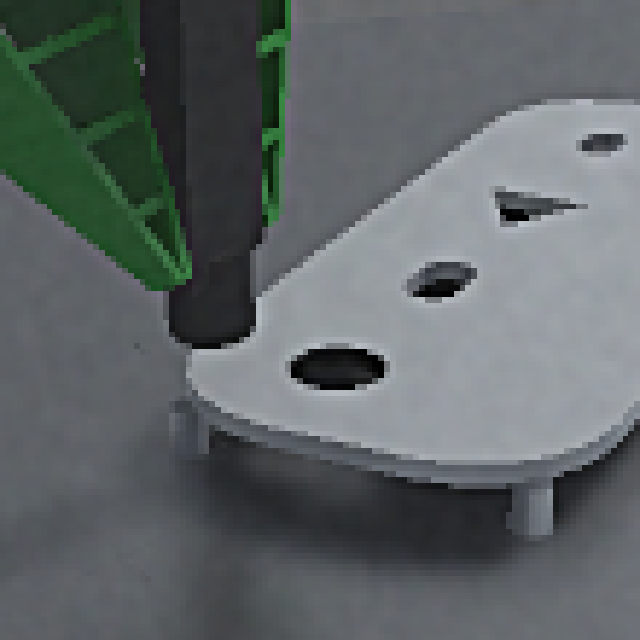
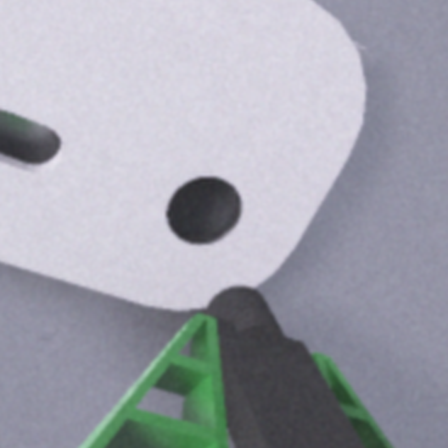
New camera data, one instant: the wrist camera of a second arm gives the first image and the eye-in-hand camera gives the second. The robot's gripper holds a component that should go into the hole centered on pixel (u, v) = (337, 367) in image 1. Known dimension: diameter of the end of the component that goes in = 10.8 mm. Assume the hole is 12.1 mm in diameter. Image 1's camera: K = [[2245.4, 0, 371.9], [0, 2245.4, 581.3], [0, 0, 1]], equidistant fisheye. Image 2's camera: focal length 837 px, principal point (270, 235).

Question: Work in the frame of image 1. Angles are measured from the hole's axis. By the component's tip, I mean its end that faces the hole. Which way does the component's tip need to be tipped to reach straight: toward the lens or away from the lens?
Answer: Toward the lens, by 2°.
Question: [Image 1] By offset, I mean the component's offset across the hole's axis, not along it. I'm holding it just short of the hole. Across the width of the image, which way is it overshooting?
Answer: To the left.
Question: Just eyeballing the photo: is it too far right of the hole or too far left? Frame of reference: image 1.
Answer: It's too far left.
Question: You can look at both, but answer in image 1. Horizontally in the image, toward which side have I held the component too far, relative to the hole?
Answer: The left.
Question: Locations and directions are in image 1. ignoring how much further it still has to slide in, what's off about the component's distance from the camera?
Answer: it's too close
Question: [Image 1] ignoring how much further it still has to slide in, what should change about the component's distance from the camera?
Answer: make it farther
